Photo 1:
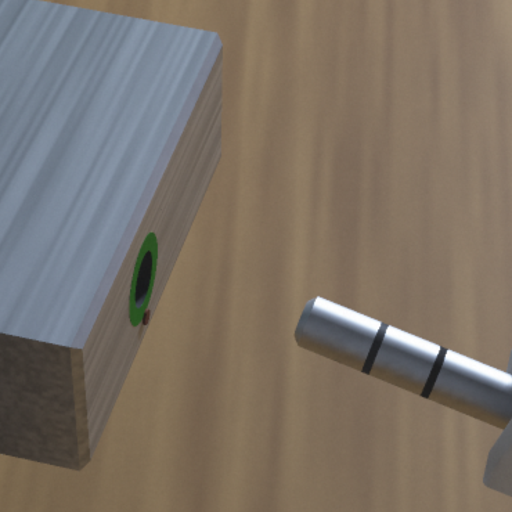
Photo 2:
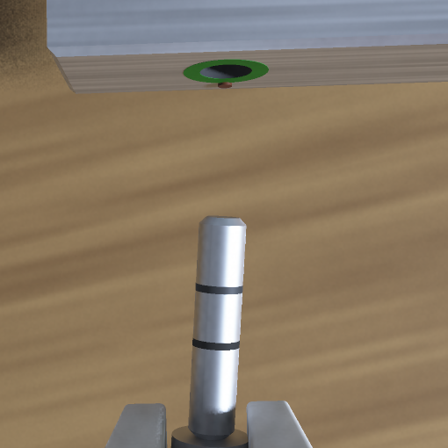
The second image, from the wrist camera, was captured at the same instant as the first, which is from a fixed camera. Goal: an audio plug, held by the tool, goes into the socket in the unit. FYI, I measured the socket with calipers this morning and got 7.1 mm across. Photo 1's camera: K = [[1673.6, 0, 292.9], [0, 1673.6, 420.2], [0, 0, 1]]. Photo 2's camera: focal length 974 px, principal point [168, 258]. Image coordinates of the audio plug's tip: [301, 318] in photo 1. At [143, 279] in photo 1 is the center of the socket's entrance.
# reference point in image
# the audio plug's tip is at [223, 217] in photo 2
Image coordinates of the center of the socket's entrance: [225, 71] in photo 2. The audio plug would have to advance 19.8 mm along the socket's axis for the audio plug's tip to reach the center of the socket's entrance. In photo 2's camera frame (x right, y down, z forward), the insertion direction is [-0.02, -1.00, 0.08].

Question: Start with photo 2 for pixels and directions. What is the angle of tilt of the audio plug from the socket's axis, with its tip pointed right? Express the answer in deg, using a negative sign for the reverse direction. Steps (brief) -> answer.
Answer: Tip at [223, 217]
30 mm back along its center line: [210, 435]
If it were straight, that would be at [229, 443]
The difference has a component of 18.9 px left
At about 7.47 px/mm, that's 18.9 / 7.47 = 2.5 mm
Its tail end leans asin(2.5 / 30) = 5° that way, so its tip points right
So: 5
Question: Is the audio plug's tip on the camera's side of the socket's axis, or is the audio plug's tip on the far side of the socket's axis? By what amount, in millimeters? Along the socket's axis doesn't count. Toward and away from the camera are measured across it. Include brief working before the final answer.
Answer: Photo 2: tip at [223, 217], socket at [225, 71]
Photo 1: tip at [301, 318], socket at [143, 279]
Let g be the gap along the axis, d the offset away from photo 2's camera, and s the offset to the right in photo 2
s ≈ -0.9 mm
In photo 2 it looks 19.1 mm out along the axis: 0.96 g + 0.27 d = 19.1
In photo 1 it looks 0.8 mm across the axis (down is positive): 0.69 d - 0.73 s = 0.8
Solving: g = 19.8 mm, d = 0.2 mm
So: Far side, 0.2 mm
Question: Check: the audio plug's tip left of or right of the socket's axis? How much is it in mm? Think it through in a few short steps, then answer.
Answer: Tip at [223, 217], socket at [225, 71]
Gap along the axis ≈ 19.8 mm
Pushed straight in, it lands at [218, 72]
Its miss has a component of 7.0 px left
Scale that way ≈ 7.4 px/mm
Offset = 7.0 / 7.4 = 0.9 mm
So: Left, 0.9 mm
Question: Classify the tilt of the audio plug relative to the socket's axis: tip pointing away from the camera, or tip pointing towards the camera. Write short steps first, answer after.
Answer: If it were straight, the audio plug would be seen about 83° from end-on
It's seen about 93° from end-on
Its tail end leans 93 - 83 = 10° away from the camera, so its tip points towards the camera
So: Towards
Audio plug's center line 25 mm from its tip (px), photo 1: [496, 398]
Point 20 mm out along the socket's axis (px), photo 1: [304, 312]
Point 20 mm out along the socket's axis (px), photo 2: [230, 218]
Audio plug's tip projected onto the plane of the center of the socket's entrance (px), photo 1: [141, 285]
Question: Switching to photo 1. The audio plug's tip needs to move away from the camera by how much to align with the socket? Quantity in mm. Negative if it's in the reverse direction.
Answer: 0.5
